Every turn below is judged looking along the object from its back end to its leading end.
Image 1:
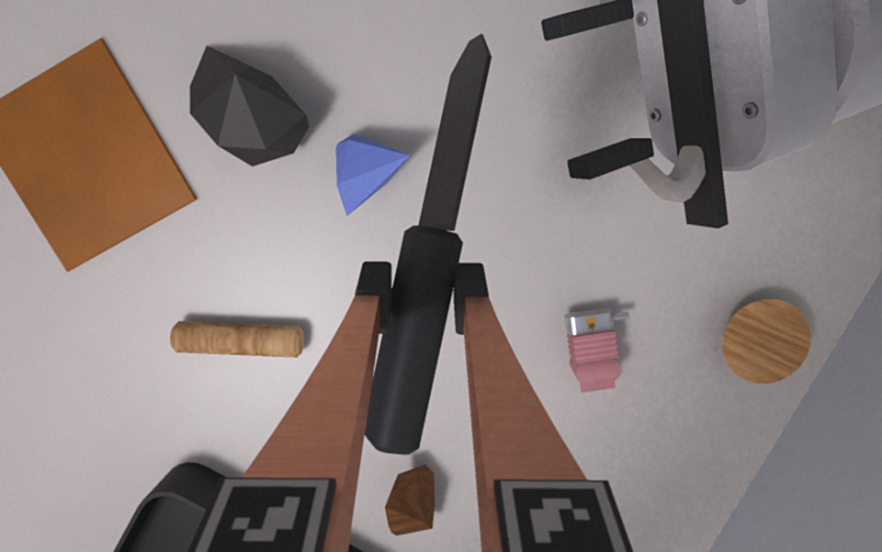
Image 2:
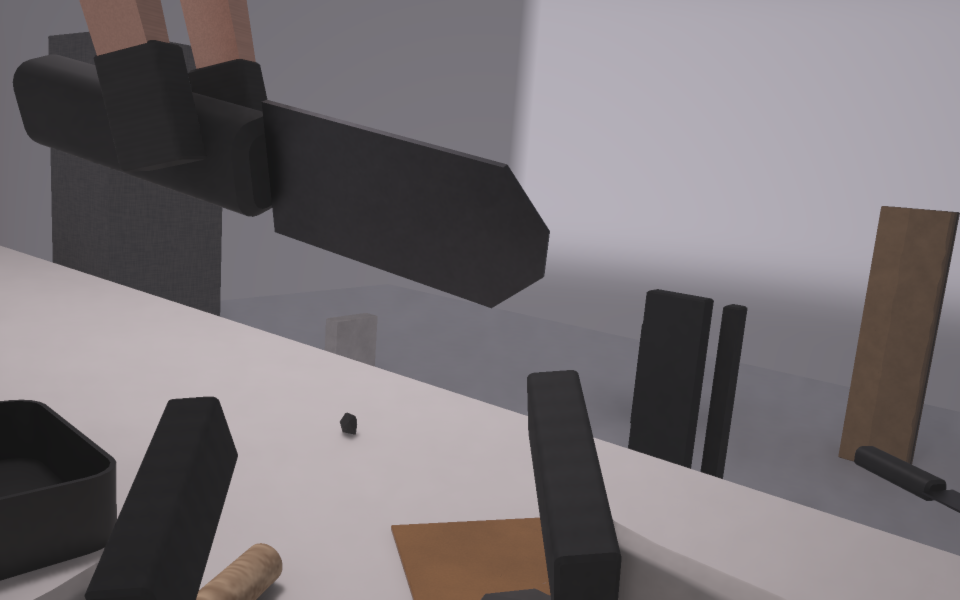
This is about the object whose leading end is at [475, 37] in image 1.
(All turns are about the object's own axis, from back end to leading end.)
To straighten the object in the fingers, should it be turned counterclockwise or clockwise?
Counterclockwise

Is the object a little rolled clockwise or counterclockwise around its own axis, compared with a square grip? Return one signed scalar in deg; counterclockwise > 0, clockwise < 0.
-21
